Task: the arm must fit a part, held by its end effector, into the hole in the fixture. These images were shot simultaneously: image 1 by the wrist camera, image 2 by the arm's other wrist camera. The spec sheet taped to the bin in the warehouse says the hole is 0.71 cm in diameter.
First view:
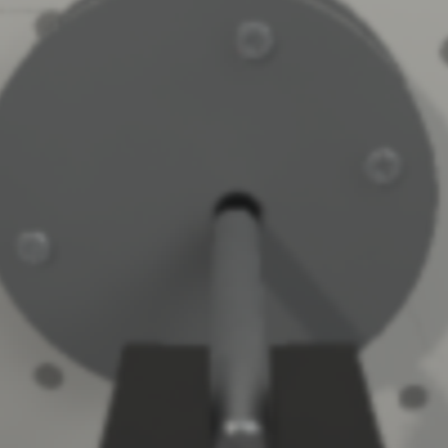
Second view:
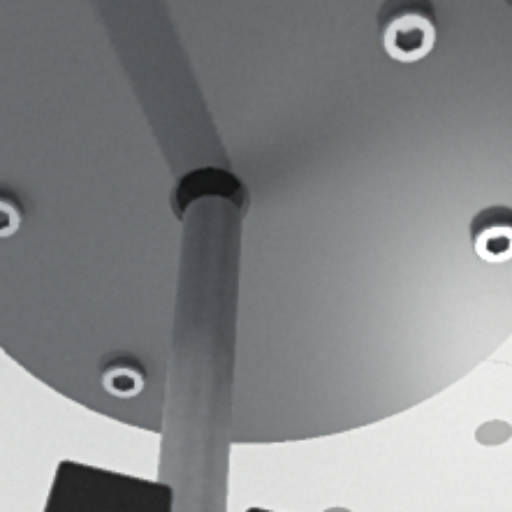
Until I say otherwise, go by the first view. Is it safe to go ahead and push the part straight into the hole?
Yes. It's lined up and straight, so slide it straight in.
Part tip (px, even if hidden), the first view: (235, 227)
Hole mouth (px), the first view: (237, 217)
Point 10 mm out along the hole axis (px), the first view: (236, 246)
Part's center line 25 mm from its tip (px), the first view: (237, 309)
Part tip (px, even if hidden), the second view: (212, 216)
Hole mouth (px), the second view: (210, 199)
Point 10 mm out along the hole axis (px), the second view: (208, 261)
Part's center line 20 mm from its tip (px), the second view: (202, 348)
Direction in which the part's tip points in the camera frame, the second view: [0.05, -0.76, 0.64]
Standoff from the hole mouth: 3.0 mm
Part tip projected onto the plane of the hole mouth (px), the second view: (213, 198)
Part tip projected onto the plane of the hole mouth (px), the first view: (235, 218)
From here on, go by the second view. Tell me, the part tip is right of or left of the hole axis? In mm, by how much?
0.3 mm right
